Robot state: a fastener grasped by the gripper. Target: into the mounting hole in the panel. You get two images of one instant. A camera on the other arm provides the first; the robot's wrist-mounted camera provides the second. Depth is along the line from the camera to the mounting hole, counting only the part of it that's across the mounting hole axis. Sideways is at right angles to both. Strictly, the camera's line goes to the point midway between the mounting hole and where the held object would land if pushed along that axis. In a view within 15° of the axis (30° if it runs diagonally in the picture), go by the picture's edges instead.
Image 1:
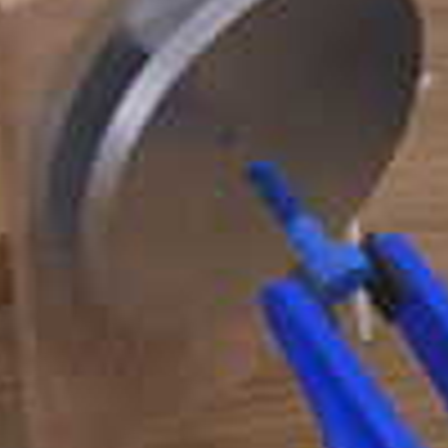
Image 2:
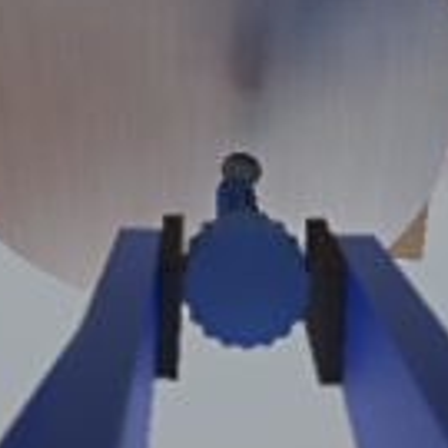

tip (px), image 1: (258, 166)
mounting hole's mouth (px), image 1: (229, 135)
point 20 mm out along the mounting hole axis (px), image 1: (298, 188)
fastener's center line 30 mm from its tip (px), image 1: (340, 287)
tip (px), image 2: (235, 193)
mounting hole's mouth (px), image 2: (241, 170)
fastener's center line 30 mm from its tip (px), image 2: (245, 287)
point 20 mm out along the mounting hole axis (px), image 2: (222, 250)
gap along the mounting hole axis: 9.0 mm
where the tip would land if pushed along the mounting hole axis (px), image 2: (243, 161)
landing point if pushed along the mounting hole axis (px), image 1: (227, 142)

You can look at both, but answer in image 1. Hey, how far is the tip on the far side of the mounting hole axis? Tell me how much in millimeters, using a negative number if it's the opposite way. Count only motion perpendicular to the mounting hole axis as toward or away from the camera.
+1.2

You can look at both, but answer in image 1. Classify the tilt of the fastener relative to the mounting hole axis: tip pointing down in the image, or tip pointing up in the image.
up
